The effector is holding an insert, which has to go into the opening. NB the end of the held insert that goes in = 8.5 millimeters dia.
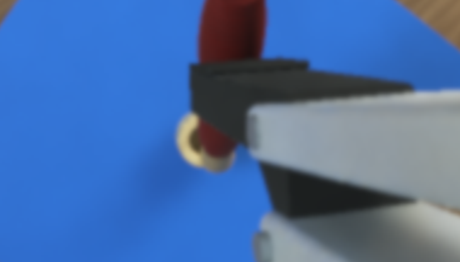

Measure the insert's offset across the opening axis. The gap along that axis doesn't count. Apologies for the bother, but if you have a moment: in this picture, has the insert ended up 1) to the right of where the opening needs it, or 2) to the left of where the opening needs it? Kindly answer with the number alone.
1

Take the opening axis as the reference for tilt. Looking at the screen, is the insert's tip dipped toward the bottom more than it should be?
Yes

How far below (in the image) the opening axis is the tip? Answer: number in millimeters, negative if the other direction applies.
3.2

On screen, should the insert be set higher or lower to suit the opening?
higher

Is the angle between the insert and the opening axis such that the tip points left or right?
Right

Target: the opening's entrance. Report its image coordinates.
(206, 140)

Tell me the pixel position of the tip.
(216, 158)

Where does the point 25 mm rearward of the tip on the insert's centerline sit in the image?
(222, 115)

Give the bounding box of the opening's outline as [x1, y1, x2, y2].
[189, 124, 222, 157]

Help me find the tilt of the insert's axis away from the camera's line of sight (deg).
22

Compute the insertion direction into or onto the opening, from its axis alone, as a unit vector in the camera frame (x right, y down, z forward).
[-0.09, -0.05, 0.99]

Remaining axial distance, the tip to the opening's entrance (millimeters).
Can't tell exactly from nearly end-on: about 0 to 20 mm. A look from the side would help.

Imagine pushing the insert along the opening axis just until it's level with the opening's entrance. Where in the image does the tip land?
(213, 152)

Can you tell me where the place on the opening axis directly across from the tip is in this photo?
(209, 145)

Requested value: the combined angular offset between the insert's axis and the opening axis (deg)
31
